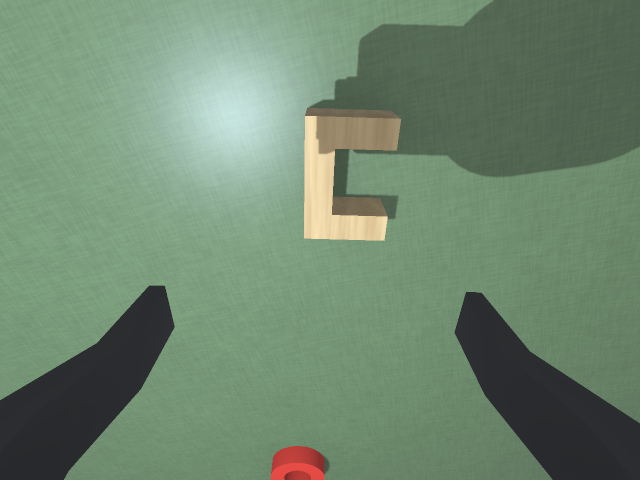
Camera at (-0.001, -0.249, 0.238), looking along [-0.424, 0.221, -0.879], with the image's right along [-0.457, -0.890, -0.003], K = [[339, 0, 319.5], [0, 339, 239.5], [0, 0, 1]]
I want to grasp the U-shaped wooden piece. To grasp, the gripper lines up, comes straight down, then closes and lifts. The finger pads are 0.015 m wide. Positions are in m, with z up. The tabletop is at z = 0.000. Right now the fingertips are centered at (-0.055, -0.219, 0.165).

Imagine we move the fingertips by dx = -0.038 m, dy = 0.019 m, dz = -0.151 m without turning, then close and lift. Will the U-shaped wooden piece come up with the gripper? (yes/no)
no
